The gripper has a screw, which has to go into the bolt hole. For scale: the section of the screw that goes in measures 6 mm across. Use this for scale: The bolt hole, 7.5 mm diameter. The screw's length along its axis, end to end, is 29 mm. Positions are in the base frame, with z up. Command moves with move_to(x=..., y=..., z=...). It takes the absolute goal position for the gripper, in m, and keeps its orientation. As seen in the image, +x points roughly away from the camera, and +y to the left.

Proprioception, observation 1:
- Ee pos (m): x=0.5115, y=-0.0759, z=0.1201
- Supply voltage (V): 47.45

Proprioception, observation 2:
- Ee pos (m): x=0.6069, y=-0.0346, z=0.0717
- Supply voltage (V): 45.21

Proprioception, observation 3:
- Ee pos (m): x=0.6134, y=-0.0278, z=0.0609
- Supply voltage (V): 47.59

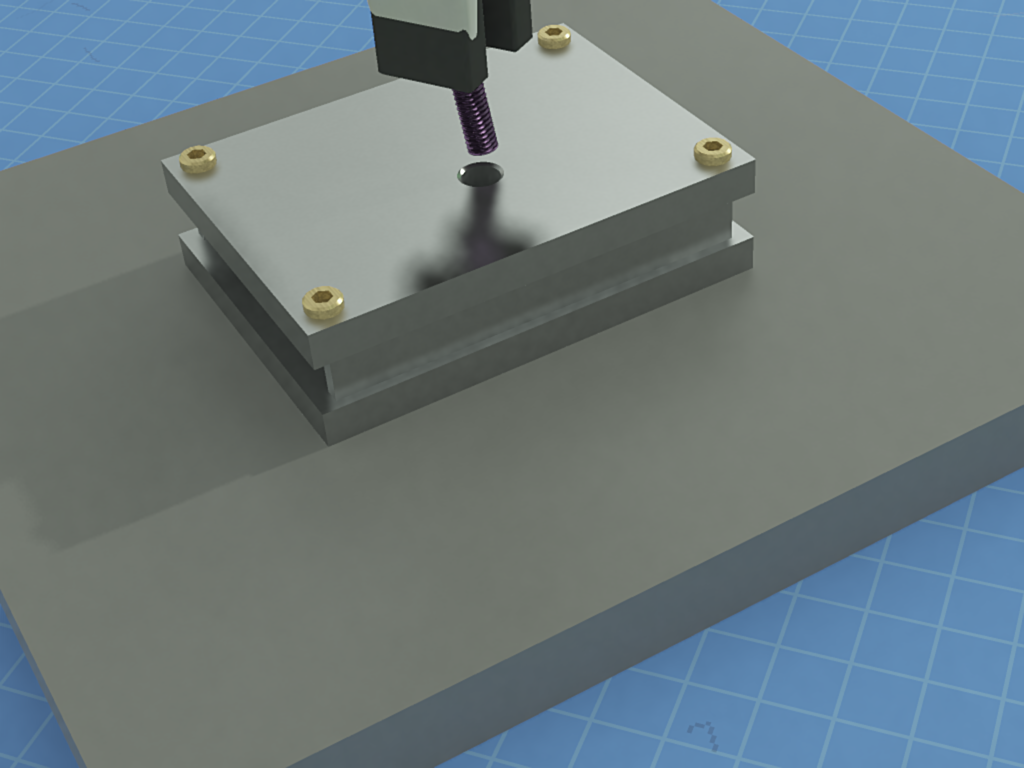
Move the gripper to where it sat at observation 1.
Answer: move_to(x=0.5115, y=-0.0759, z=0.1201)

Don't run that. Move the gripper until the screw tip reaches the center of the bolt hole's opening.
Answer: move_to(x=0.6101, y=-0.0274, z=0.0576)
